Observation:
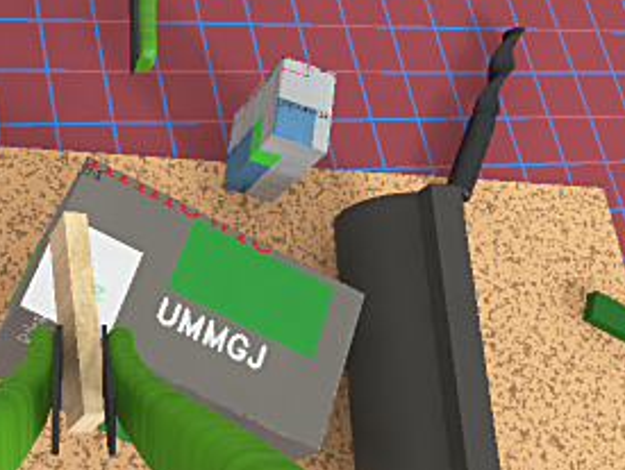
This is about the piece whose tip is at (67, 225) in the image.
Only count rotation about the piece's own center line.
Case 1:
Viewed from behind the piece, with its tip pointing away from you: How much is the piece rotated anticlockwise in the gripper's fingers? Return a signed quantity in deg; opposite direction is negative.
-18

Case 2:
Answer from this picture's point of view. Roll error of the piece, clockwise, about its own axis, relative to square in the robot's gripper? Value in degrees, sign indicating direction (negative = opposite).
18

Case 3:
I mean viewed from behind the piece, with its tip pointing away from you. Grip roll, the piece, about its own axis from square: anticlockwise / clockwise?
Clockwise

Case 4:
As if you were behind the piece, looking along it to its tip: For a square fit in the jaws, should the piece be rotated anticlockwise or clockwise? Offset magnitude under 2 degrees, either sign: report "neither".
Anticlockwise
